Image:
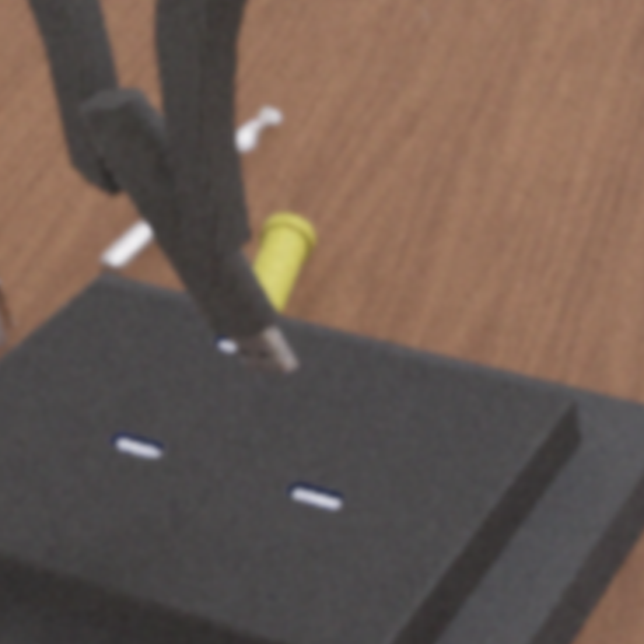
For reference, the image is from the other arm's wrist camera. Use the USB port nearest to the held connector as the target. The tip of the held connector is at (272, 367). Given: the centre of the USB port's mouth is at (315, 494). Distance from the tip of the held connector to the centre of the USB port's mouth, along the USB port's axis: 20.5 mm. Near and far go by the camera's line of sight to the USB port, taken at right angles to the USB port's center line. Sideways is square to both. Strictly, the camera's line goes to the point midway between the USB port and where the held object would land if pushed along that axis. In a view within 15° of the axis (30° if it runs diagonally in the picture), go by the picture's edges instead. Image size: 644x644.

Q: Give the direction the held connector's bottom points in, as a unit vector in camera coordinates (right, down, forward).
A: [0.32, 0.77, 0.55]

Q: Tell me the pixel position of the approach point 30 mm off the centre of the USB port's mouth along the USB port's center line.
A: (267, 314)

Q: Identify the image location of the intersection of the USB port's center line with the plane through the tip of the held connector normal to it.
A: (283, 374)

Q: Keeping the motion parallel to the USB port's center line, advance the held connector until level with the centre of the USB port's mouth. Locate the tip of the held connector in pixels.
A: (305, 486)

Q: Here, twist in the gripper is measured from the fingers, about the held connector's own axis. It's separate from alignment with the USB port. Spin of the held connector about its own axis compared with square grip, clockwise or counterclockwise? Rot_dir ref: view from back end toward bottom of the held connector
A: Counterclockwise

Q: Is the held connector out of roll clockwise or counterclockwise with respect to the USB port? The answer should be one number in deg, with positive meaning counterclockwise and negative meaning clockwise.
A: -6

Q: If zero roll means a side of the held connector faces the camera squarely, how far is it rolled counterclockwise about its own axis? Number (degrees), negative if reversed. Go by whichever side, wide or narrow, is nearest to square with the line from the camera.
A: 32

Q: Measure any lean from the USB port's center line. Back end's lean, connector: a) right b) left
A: b

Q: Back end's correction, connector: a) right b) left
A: a

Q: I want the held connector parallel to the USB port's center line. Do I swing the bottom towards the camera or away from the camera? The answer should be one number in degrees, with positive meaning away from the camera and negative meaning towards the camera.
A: 9

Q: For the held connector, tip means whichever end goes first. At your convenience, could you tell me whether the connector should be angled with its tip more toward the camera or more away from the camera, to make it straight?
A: Away
